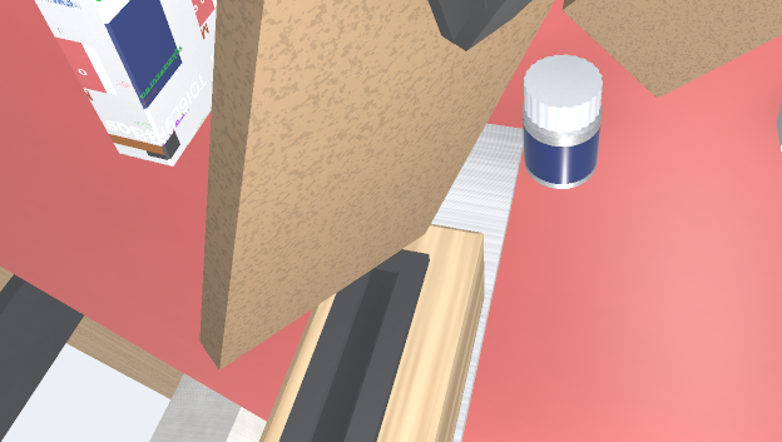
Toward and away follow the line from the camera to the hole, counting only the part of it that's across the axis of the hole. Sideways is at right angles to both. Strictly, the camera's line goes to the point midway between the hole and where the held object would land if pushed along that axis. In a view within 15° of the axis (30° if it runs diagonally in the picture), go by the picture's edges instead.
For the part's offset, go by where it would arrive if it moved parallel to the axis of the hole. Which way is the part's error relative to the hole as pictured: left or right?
Right
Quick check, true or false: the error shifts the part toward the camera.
False
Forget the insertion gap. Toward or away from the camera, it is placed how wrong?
Too far away from the camera
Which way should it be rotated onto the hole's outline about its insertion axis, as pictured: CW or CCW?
CCW
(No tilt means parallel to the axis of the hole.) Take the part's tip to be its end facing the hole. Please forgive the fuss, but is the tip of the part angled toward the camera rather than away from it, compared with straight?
No
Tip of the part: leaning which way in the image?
Left
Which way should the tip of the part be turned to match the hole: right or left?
Right
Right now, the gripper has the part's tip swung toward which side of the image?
Left
